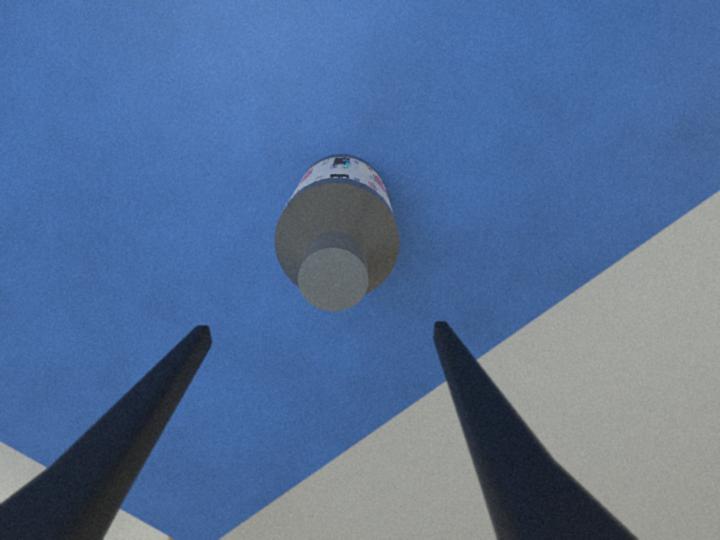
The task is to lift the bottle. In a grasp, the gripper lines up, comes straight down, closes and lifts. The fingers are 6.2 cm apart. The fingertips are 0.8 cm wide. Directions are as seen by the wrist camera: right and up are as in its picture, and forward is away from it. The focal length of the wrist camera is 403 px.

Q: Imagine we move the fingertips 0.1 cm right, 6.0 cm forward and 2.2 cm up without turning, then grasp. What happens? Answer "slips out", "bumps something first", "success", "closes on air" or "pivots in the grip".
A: success

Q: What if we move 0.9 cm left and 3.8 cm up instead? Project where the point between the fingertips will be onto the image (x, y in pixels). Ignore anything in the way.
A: [291, 194]

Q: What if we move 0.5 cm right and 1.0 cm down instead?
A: [339, 368]
